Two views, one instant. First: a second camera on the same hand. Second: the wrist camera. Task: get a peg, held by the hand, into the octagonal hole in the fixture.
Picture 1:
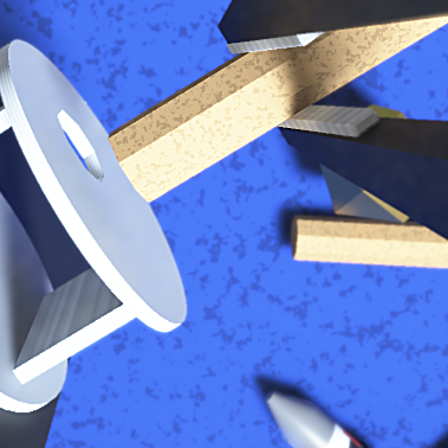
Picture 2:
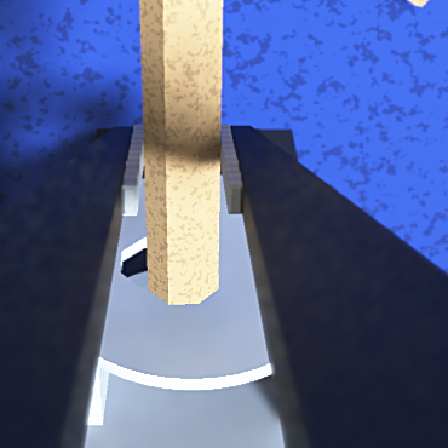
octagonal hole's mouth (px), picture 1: (81, 146)
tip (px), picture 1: (129, 166)
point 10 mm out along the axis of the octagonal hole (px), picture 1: (126, 119)
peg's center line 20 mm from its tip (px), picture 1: (227, 107)
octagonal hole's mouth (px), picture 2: (156, 261)
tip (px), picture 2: (183, 278)
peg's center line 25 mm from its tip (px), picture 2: (182, 168)
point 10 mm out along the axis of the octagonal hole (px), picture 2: (155, 223)
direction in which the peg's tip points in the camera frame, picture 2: [0.00, 0.92, 0.40]
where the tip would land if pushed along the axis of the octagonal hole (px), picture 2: (183, 311)
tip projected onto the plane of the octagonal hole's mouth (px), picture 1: (90, 190)

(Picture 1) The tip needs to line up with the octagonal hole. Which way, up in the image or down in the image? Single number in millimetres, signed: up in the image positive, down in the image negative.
8

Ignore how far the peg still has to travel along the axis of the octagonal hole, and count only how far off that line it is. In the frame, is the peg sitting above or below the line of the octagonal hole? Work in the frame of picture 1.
Below

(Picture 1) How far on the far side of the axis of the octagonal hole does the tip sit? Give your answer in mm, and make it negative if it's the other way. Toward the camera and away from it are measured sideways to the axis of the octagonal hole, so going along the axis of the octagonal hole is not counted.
-13

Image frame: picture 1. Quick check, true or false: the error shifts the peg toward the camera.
True
